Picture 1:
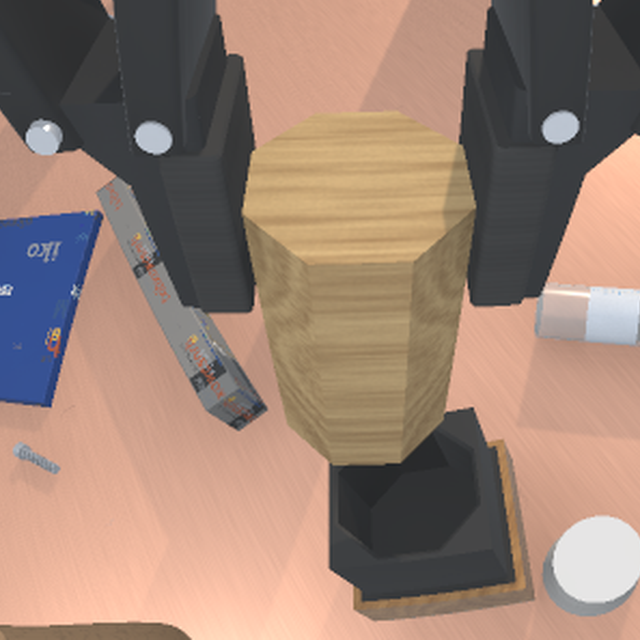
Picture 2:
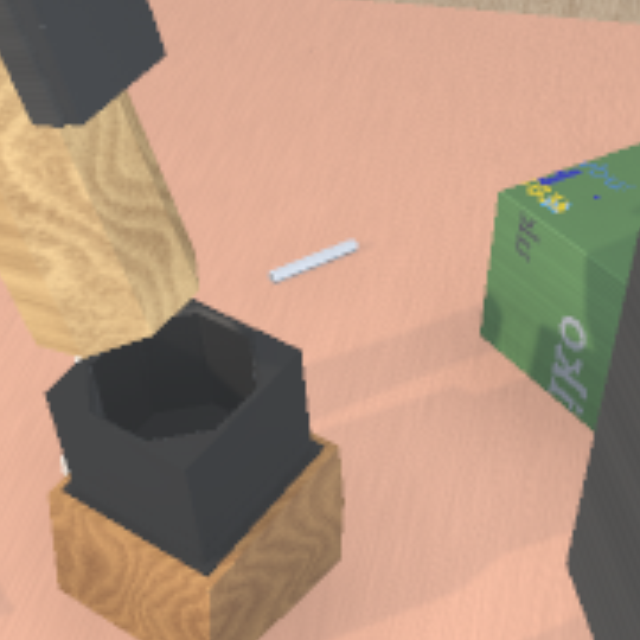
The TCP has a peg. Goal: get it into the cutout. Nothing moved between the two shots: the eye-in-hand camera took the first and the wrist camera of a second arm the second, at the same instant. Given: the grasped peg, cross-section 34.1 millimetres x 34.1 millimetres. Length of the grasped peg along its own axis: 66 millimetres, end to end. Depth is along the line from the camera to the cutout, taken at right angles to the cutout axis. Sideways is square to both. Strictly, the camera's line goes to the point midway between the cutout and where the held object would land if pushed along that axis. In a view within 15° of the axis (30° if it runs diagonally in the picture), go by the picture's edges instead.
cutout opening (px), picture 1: [404, 487]
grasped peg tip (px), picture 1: [364, 396]
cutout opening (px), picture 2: [172, 371]
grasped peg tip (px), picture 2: [116, 298]
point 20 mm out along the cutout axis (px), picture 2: [158, 306]
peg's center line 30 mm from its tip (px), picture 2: [57, 172]
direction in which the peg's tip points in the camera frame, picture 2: [0.36, 0.75, 0.56]
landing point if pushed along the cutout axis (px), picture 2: [141, 404]
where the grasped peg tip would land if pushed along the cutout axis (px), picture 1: [399, 450]
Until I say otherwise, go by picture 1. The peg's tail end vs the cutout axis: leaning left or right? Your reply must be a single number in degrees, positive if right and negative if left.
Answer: 14
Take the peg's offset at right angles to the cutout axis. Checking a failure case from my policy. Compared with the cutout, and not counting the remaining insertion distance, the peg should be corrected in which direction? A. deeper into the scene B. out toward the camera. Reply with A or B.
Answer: B
